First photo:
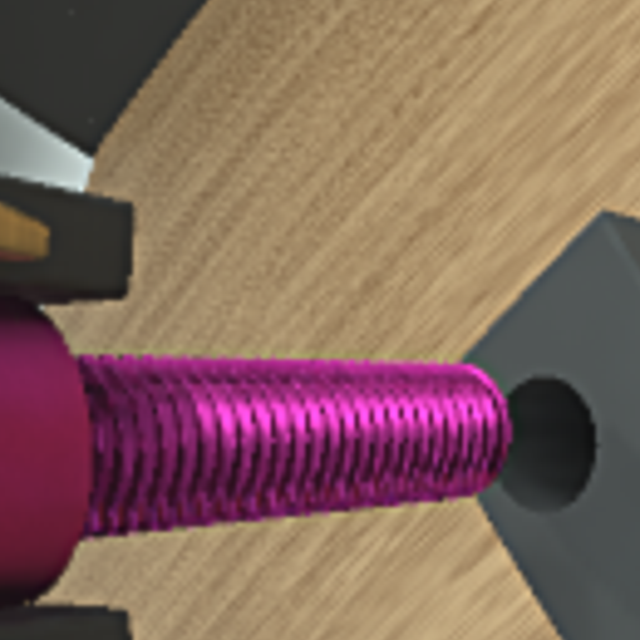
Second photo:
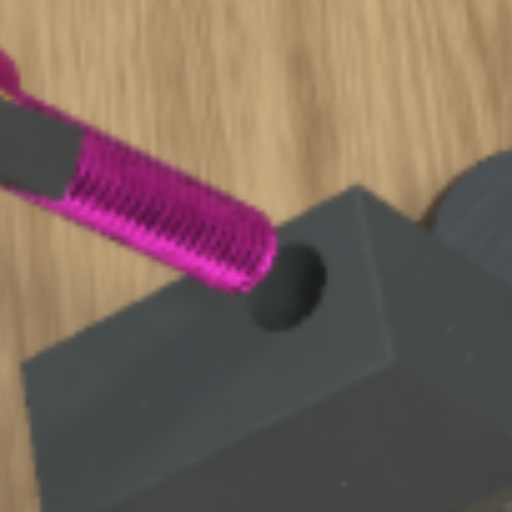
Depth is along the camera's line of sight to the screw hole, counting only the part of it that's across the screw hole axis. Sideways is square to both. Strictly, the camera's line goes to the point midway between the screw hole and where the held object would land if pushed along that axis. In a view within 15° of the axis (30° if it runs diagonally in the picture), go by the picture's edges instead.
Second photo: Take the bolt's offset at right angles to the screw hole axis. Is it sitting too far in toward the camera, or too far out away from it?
Too far in toward the camera
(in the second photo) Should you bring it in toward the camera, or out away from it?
Out away from it
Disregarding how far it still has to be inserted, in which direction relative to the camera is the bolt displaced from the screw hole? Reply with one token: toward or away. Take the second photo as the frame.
toward
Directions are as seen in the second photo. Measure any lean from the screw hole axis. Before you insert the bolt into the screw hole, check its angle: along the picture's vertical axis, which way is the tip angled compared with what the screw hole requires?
Up
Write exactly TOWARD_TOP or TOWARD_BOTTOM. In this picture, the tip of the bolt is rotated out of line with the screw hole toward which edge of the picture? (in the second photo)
TOWARD_TOP
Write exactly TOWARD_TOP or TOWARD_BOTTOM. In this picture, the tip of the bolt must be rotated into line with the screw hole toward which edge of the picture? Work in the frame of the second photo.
TOWARD_BOTTOM
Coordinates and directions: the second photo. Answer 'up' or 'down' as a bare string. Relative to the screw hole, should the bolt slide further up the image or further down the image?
down
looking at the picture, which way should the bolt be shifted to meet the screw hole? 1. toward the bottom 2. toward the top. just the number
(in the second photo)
1
